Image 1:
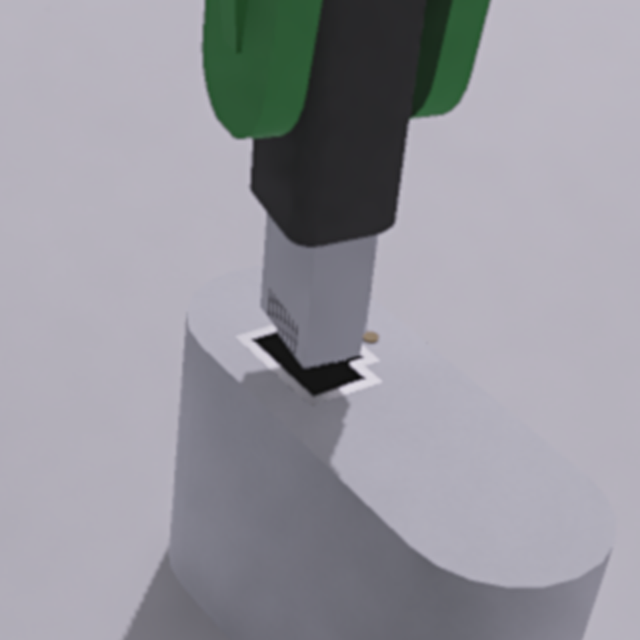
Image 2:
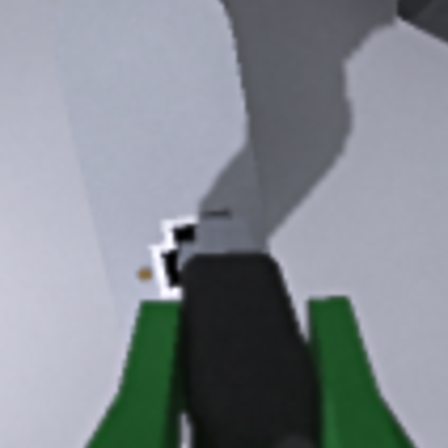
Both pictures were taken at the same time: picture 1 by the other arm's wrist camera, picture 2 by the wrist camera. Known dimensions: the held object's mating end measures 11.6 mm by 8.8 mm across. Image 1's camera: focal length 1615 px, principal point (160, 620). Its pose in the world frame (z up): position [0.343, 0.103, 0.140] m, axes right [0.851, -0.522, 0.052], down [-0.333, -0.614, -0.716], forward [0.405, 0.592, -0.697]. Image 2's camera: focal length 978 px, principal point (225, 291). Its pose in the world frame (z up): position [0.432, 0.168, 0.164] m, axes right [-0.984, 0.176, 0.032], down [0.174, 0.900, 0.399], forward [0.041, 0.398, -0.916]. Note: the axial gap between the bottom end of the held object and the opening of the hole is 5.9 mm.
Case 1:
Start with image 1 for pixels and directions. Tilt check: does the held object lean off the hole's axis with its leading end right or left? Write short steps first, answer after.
Leading end at (309, 332)
30 mm back along its center line: (335, 67)
If it were straight, that would be at (346, 64)
The difference has a component of 10.9 px left
At about 10.67 px/mm, that's 10.9 / 10.67 = 1.0 mm
Its rear end leans asin(1.0 / 30) = 2° that way, so its leading end points right
Answer: Right

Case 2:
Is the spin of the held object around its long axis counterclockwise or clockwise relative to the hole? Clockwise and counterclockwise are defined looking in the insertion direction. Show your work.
Across its leading end, its midline runs from (271, 340) to (346, 324)
Matched to the hole, that would run from (275, 344) to (342, 320)
So it's rolled about 11° clockwise
Answer: Clockwise

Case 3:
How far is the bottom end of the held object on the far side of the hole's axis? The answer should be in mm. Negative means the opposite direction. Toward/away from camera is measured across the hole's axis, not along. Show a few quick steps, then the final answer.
Image 1: leading end at (309, 332), hole at (307, 359)
Image 2: leading end at (220, 258), hole at (205, 263)
Let g be the gap along the axis, d the offset away from image 1's camera, and s the offset to the right in image 1
s ≈ -0.2 mm
In image 1 it looks 2.8 mm out along the axis: 0.82 g + 0.57 d = 2.8
In image 2 it looks -0.5 mm out along the axis: 0.37 g + 0.79 d - 0.48 s = -0.5
Solving: g = 5.8 mm, d = -3.5 mm
Answer: -3.5

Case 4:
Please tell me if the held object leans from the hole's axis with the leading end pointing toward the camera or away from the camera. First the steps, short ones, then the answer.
If it were straight, the held object would be seen about 56° from end-on
It's seen about 55° from end-on
Its rear end leans 56 - 55 = 1° toward the camera, so its leading end points away from the camera
Answer: Away
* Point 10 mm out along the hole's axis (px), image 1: (318, 281)
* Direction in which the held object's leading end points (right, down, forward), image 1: [-0.01, 0.70, 0.71]
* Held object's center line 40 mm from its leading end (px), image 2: (250, 408)
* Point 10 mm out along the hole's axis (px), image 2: (206, 291)
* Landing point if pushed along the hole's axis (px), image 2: (219, 243)
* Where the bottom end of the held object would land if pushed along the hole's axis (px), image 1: (303, 377)
